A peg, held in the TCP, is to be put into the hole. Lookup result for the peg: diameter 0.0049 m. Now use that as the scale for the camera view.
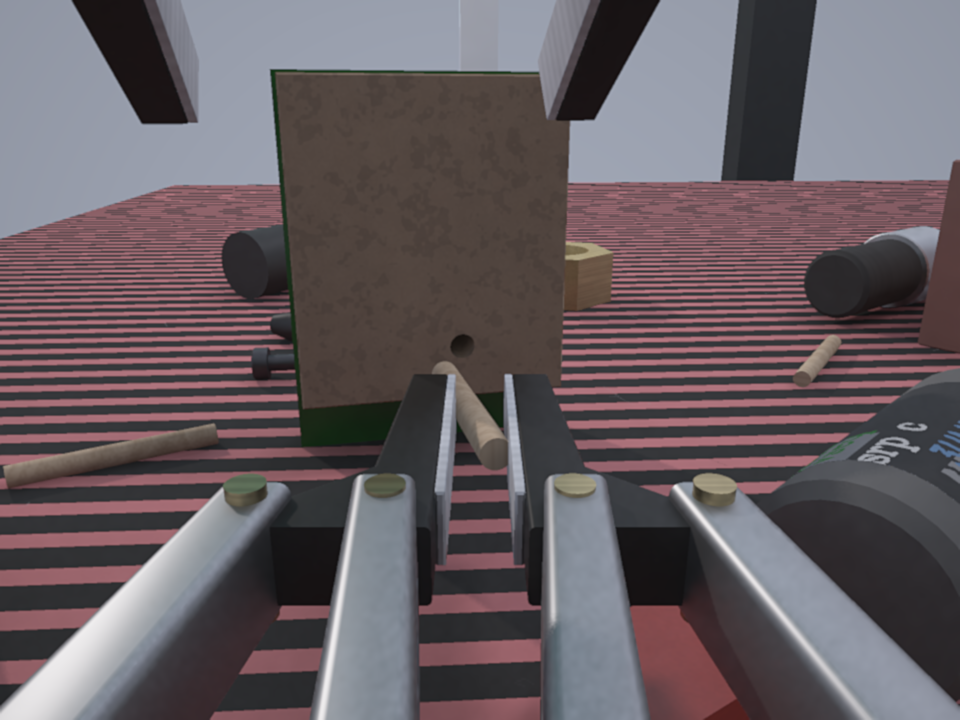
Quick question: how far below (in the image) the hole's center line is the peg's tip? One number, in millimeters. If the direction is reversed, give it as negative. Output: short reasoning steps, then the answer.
Tip at [444, 373], hole at [462, 346]
Gap along the axis ≈ 14.3 mm
Pushed straight in, it lands at [431, 351]
Its miss has a component of 3.0 px down in the image
Scale that way ≈ 4.48 px/mm
Offset = 3.0 / 4.48 = 0.7 mm
So: 0.7

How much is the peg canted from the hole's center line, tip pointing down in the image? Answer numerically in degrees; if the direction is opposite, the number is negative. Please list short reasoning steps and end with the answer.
Tip at [444, 373]
30 mm back along its center line: [477, 424]
If it were straight, that would be at [480, 436]
The difference has a component of 12.0 px up in the image
At about 5.85 px/mm, that's 12.0 / 5.85 = 2.1 mm
Its tail end leans asin(2.1 / 30) = 4° that way, so its tip points down in the image
So: 4

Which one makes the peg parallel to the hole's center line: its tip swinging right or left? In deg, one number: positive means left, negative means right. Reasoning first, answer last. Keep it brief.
Tip at [444, 373]
30 mm back along its center line: [477, 424]
If it were straight, that would be at [480, 436]
The difference has a component of 3.2 px left
At about 6.23 px/mm, that's 3.2 / 6.23 = 0.5 mm
Its tail end leans asin(0.5 / 30) = 1° that way, so its tip points right
So: 1
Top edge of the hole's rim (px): [462, 334]
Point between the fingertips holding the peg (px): [480, 402]
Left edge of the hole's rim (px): [450, 347]
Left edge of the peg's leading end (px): [432, 374]
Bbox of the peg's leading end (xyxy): [432, 361, 456, 385]
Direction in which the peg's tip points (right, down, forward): [-0.21, -0.25, 0.95]
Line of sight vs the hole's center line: 21°
